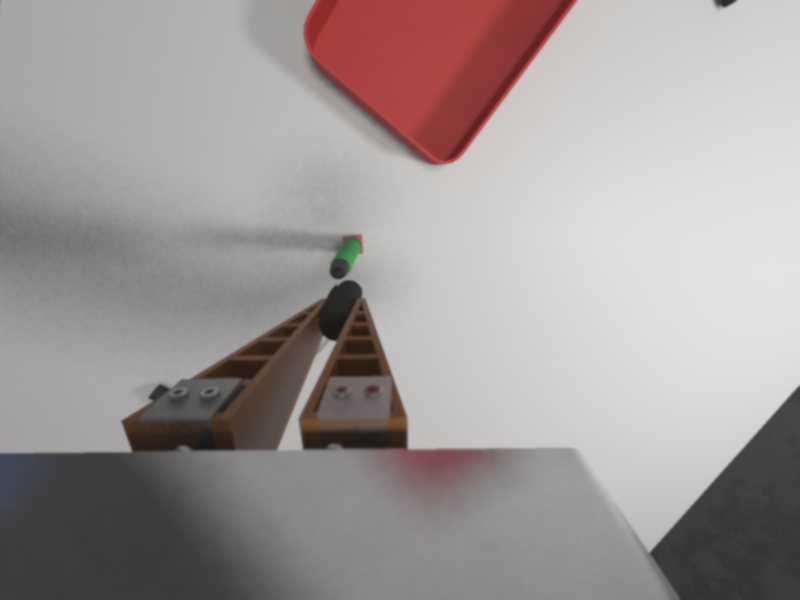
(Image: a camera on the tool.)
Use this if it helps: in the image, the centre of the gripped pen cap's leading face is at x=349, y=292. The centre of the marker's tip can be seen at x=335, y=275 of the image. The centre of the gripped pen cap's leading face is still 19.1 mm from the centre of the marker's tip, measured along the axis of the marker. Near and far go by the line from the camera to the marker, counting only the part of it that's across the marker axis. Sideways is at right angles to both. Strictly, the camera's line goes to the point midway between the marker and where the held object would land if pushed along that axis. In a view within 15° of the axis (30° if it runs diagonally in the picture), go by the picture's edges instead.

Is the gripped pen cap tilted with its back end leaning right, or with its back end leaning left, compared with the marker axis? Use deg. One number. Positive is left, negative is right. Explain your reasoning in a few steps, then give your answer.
Leading end at x=349, y=292
30 mm back along its center line: x=342, y=311
If it were straight, that would be at x=342, y=311
The difference has a component of 0.4 px left
At about 1.91 px/mm, that's 0.4 / 1.91 = 0.2 mm
Its back end leans asin(0.2 / 30) = 0° that way
=> 0

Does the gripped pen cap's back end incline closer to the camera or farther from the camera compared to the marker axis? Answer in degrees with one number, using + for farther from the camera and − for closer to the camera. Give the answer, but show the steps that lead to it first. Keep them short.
Leading end at x=349, y=292
30 mm back along its center line: x=342, y=311
If it were straight, that would be at x=342, y=311
The difference has a component of 0.2 px farther from the camera
At about 1.73 px/mm, that's 0.2 / 1.73 = 0.1 mm
Its back end leans asin(0.1 / 30) = 0° that way
=> 0
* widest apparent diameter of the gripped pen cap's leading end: 27 px
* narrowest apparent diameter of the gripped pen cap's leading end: 24 px
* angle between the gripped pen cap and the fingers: 1°
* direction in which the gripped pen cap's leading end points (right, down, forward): [0.00, -0.36, 0.93]
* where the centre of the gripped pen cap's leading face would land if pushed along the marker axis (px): x=353, y=282
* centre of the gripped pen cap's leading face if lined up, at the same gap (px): x=330, y=284
